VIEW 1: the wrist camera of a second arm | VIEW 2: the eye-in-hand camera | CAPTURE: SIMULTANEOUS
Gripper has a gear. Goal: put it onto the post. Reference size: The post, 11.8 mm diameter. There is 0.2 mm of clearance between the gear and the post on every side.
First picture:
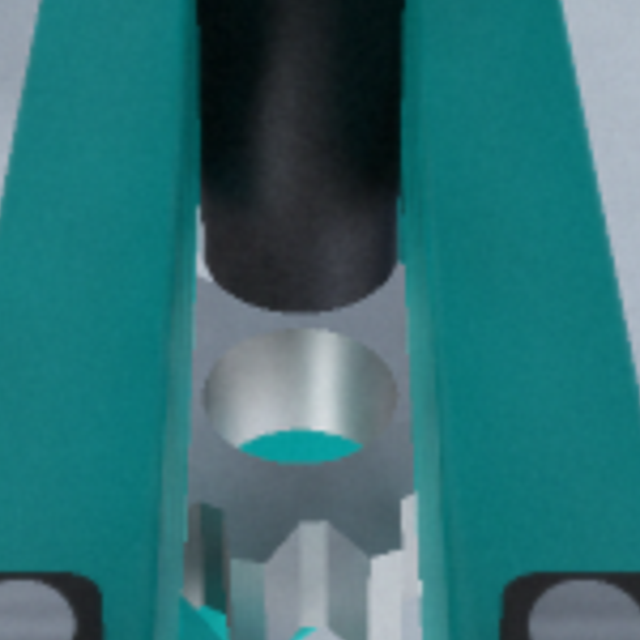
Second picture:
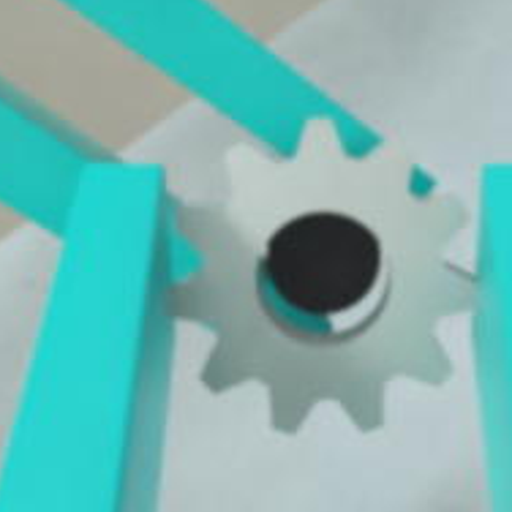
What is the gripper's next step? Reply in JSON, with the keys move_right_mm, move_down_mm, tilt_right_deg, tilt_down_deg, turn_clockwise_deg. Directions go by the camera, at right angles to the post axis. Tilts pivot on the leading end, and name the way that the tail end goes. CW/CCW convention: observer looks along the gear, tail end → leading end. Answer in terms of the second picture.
{"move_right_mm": 0.0, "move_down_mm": 0.0, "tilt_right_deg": 0, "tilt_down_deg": 0, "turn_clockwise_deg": 0}
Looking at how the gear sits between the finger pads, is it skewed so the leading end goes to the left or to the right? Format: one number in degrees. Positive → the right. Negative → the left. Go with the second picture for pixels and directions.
0.0
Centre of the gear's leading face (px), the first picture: [300, 394]
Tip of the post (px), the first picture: [300, 248]
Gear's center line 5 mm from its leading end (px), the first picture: [300, 454]
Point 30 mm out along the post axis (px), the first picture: [300, 609]
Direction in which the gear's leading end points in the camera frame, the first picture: [0.00, -0.87, -0.48]
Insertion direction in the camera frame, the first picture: [0.00, -0.87, -0.48]
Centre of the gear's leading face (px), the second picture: [323, 269]
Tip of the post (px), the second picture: [323, 257]
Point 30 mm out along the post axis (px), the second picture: [323, 292]
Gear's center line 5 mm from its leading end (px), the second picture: [323, 274]
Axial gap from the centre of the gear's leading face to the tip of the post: 11.4 mm
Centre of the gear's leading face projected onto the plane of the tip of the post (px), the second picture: [323, 257]
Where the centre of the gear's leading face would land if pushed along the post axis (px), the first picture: [300, 248]
